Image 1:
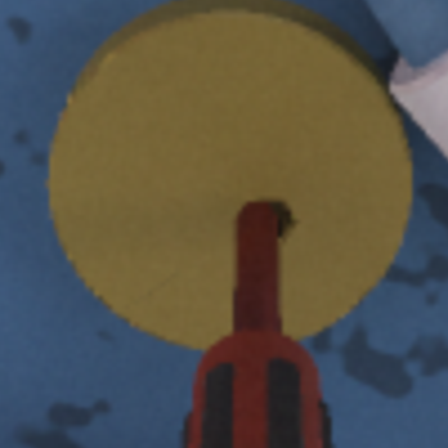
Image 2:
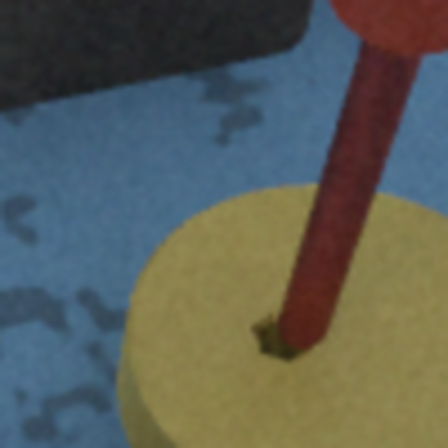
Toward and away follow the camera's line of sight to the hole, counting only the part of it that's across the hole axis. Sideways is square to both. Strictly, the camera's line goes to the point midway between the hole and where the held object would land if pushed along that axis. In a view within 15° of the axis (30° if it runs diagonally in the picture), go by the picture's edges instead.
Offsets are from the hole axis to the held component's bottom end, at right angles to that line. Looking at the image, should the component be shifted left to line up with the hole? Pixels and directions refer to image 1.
No
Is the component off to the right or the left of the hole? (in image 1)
It's off to the left.
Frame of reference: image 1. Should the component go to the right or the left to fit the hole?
It should go to the right.
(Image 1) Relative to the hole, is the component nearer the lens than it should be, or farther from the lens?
Nearer
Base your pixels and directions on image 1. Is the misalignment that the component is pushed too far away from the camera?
No
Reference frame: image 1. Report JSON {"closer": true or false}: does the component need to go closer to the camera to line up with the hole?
{"closer": false}
